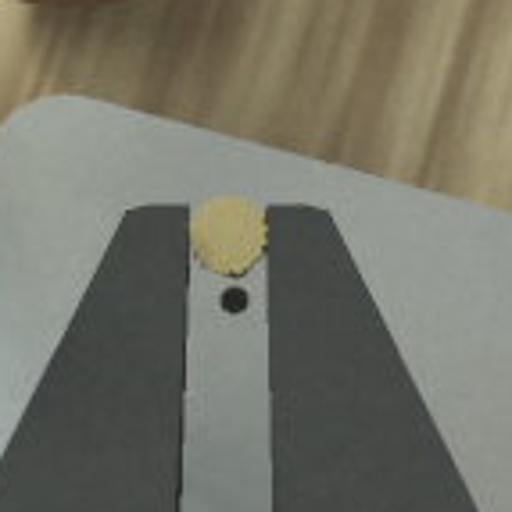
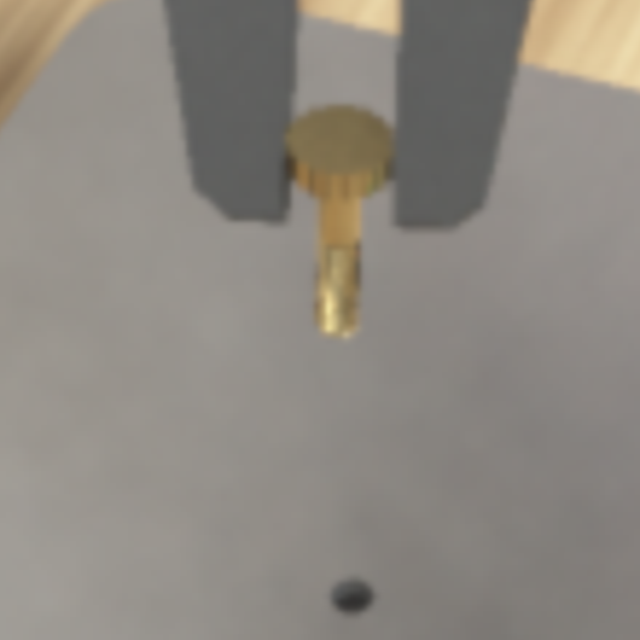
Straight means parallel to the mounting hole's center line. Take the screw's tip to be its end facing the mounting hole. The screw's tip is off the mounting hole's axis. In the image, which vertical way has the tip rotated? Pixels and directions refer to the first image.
Up

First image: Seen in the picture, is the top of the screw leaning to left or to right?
left

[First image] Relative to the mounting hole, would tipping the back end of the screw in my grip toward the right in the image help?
Yes

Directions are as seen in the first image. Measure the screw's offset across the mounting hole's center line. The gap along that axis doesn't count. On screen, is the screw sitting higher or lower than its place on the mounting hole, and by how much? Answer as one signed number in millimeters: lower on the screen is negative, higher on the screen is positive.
-1.9 mm
